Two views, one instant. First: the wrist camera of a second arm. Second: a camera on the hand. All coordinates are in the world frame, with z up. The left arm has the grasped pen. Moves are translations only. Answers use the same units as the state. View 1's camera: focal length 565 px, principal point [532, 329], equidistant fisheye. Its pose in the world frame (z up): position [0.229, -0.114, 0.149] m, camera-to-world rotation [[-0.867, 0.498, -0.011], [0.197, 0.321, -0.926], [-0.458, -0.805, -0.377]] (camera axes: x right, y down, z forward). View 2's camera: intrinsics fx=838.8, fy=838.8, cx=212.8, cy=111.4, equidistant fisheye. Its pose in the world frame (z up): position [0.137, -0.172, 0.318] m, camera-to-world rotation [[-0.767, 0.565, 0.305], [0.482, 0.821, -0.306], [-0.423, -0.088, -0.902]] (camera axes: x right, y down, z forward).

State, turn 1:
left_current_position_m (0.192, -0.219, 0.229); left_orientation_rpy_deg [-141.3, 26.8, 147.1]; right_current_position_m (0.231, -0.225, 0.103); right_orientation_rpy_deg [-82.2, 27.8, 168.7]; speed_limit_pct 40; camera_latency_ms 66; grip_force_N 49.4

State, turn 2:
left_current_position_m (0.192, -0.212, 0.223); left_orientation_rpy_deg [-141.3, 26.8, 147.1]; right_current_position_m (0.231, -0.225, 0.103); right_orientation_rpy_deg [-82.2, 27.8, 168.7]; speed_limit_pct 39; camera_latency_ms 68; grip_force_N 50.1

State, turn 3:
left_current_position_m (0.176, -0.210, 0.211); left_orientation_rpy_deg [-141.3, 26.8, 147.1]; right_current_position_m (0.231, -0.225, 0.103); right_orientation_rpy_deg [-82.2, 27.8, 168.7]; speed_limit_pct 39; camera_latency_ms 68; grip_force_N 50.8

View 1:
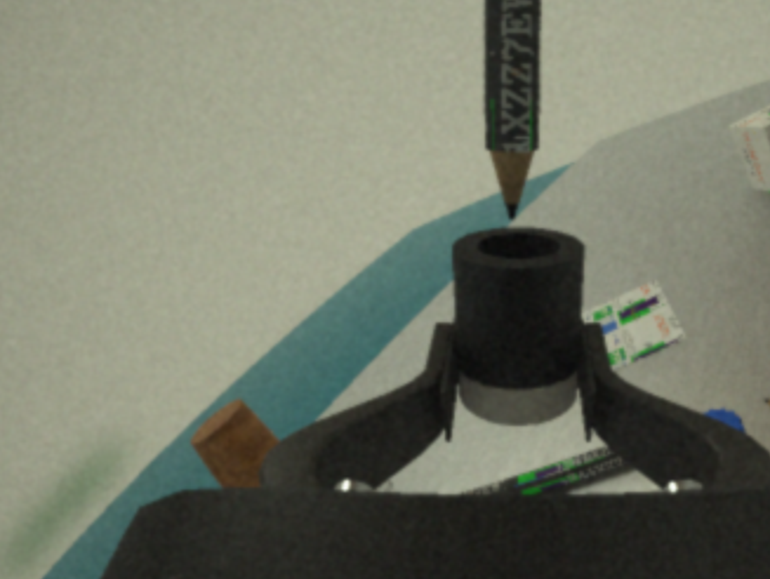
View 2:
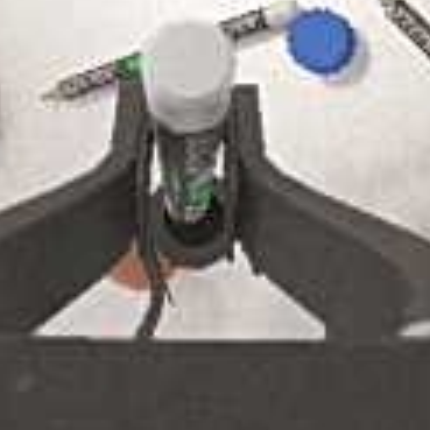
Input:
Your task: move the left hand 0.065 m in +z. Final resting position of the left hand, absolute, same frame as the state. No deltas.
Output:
(0.176, -0.210, 0.276)
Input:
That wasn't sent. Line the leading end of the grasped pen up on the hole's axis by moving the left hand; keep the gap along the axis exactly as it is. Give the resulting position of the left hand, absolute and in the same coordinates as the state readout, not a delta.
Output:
(0.175, -0.207, 0.210)
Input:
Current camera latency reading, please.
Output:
68 ms
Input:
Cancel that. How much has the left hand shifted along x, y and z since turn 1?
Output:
(-0.016, 0.009, -0.018)
